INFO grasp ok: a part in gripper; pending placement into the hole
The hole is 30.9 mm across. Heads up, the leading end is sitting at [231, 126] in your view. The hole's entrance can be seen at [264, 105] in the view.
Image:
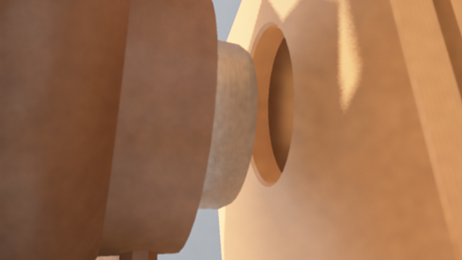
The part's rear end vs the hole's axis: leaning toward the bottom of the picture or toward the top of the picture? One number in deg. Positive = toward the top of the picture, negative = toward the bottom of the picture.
6

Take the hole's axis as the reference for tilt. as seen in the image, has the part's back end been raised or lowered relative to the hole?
it's been raised.

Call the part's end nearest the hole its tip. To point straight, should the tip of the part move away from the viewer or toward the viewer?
toward

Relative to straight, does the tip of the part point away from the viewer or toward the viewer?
away

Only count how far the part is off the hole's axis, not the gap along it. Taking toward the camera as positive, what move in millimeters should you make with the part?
-2.8 mm

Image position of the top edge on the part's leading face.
[240, 49]

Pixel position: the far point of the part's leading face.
[213, 124]

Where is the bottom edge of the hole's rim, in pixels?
[264, 182]

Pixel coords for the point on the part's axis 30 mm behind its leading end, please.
[34, 105]

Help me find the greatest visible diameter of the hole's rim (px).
157 px

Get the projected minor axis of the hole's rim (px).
48 px

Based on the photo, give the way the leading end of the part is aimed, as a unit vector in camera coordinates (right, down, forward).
[0.87, 0.10, 0.49]

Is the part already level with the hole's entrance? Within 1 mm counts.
no

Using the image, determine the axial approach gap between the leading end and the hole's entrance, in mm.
7.2 mm
